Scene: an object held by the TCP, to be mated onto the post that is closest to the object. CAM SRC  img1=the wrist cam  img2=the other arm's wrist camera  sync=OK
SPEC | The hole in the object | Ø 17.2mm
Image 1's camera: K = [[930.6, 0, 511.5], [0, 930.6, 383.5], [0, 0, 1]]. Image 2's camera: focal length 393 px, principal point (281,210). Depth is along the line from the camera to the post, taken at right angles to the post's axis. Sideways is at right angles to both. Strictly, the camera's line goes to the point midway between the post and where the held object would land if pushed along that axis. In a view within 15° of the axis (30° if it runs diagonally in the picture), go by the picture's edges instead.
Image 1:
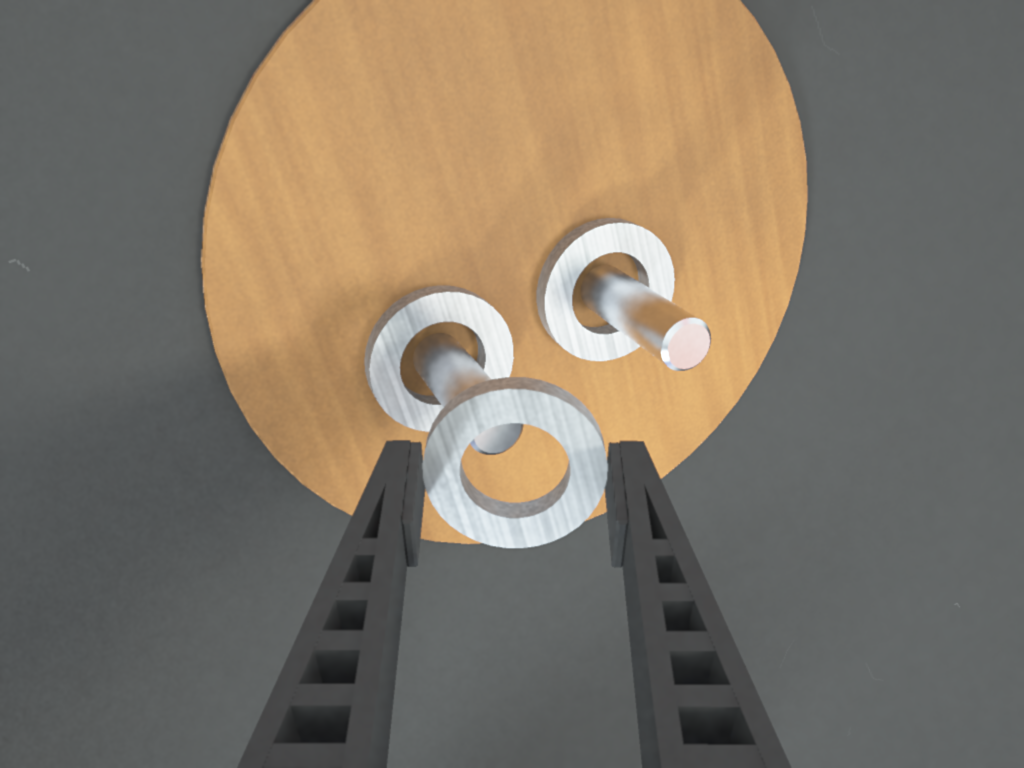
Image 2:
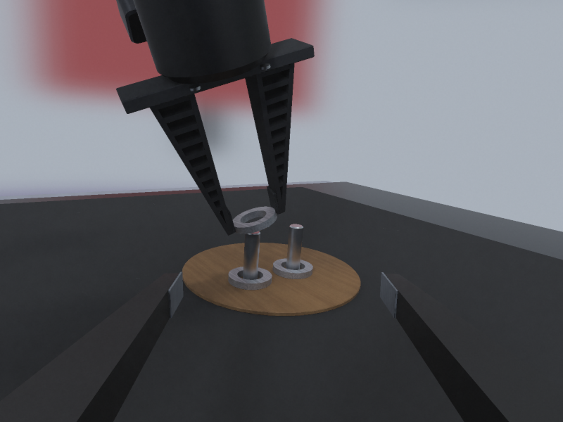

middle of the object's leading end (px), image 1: (515,457)
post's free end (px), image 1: (497,430)
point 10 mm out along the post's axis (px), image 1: (520,458)
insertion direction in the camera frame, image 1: [-0.36, -0.39, 0.85]
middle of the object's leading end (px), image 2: (255,223)
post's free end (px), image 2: (252,231)
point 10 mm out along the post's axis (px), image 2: (253,216)
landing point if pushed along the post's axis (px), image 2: (254,232)
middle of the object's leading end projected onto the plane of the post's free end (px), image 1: (501,439)
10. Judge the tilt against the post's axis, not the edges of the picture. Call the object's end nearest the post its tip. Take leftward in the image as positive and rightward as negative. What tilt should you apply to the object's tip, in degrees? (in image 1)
18°
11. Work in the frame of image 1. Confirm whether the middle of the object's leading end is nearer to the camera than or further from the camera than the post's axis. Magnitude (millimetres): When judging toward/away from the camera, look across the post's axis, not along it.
1.9 mm further
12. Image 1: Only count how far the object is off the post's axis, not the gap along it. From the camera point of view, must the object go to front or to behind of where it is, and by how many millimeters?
To front, 1.9 mm
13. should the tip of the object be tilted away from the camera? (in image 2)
no
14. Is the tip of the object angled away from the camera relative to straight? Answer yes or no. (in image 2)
yes
